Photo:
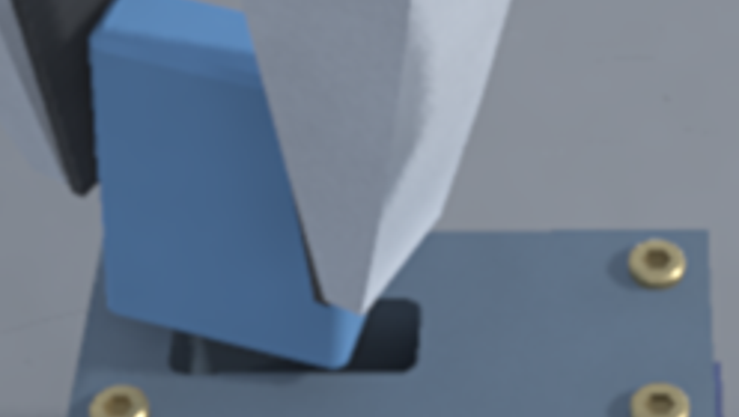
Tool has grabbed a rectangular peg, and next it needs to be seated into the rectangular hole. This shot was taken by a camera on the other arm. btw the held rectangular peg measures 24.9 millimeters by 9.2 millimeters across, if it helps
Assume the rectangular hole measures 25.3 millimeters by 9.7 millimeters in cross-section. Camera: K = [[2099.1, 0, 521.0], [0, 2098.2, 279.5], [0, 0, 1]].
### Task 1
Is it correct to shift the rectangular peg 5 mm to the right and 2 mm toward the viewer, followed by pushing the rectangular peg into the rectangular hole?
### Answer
No. Swing the rectangular peg's back end 8.8° to the left, pivoting on its leading end. Roll it 12.2° anticlockwise, as seen from its back end. Then make that move, and guide it straight in.
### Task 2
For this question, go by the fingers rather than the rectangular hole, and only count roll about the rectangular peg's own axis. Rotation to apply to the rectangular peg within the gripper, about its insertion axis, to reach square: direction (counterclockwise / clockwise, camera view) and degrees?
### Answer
clockwise, 16.7°
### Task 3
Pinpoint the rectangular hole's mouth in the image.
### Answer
(295, 336)
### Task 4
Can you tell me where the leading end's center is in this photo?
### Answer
(237, 313)
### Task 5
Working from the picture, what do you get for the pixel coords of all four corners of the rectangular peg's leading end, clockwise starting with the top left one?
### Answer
(140, 260), (358, 314), (336, 368), (114, 312)
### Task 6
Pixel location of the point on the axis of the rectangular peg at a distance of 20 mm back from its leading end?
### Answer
(237, 170)
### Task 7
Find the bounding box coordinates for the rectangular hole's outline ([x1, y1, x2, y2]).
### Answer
[165, 298, 423, 374]
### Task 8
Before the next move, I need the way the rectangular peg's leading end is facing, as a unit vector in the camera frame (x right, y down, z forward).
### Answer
[-0.10, 0.68, 0.73]
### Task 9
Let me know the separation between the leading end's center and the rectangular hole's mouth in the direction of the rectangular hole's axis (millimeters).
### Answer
3
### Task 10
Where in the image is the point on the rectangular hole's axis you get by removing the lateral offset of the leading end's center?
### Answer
(291, 315)
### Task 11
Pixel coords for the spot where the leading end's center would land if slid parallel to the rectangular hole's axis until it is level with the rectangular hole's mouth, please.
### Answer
(241, 334)
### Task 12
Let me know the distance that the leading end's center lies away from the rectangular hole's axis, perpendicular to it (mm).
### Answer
6
